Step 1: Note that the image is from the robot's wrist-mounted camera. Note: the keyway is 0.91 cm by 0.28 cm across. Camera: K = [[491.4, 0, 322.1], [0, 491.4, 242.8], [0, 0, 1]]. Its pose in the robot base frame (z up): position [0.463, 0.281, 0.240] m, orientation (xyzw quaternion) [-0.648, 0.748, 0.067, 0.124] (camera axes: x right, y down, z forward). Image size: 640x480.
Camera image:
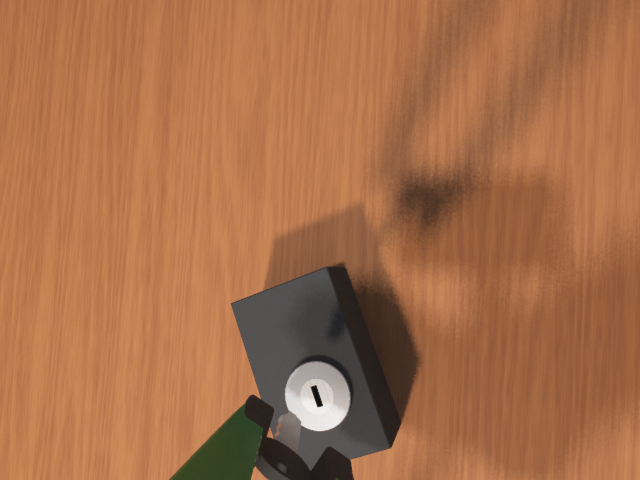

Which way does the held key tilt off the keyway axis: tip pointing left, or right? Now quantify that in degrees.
left, 16°

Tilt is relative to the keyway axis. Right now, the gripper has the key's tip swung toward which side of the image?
Left

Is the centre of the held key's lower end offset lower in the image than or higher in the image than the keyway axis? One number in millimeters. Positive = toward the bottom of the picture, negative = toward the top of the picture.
0.8

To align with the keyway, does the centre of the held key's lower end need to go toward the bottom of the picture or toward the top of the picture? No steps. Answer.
up

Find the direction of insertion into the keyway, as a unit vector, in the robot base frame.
[0.00, 0.00, -1.00]

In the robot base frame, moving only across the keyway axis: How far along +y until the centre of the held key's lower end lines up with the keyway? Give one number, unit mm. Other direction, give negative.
-2.6

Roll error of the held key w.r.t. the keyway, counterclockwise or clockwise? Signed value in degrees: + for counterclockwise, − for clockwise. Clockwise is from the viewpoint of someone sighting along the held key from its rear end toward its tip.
35

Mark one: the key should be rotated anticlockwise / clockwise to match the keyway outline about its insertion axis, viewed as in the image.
clockwise

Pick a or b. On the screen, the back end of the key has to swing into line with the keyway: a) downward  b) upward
b

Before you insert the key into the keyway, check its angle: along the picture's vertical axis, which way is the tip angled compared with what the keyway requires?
Up

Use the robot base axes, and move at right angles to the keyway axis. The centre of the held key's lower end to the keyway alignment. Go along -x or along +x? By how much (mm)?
+x, 0.5 mm

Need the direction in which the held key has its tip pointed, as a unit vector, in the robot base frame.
[0.09, 0.26, -0.96]

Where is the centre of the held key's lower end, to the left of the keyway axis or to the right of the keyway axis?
left

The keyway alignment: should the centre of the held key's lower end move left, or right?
right
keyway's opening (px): x=316, y=396
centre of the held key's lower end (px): x=290, y=414
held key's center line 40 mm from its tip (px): x=281, y=461
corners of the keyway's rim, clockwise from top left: x=310, y=386, x=316, y=384, x=323, y=406, x=317, y=407
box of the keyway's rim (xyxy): [310, 384, 323, 407]
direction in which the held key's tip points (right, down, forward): [0.00, 0.01, 1.00]
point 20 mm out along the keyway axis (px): x=301, y=408
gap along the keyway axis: 25.9 mm
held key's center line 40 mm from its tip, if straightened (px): x=244, y=452
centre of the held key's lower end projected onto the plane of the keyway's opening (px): x=311, y=397
